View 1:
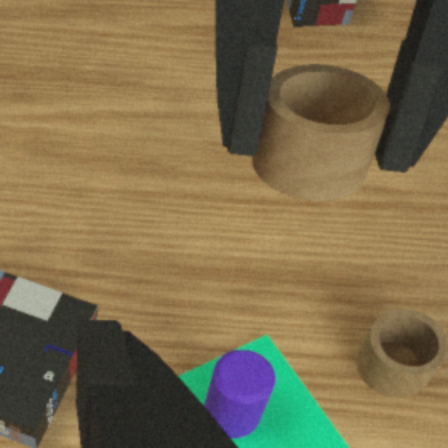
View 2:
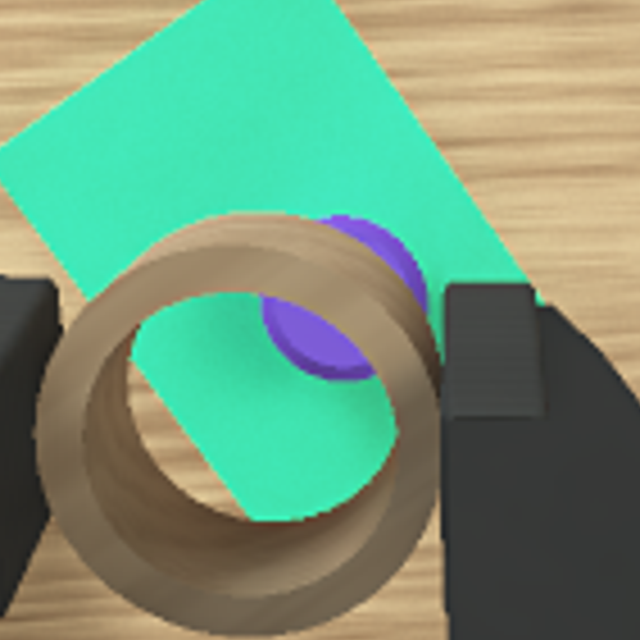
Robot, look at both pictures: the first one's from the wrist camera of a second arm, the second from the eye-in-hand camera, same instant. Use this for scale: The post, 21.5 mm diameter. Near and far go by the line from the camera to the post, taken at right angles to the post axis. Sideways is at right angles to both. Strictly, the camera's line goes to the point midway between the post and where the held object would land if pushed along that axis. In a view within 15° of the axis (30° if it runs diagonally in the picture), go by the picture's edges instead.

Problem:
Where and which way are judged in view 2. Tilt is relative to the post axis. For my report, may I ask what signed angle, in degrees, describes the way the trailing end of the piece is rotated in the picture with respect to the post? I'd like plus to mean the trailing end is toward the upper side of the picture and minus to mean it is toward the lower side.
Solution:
-11°
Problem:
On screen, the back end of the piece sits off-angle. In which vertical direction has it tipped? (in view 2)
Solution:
Down
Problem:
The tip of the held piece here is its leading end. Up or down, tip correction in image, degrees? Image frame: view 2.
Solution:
Down 11°
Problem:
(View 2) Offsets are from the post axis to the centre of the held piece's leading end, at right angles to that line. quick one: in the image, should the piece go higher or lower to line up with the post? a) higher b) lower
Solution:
a
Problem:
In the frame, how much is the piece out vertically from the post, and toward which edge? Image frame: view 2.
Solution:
8.5 mm, toward the bottom edge
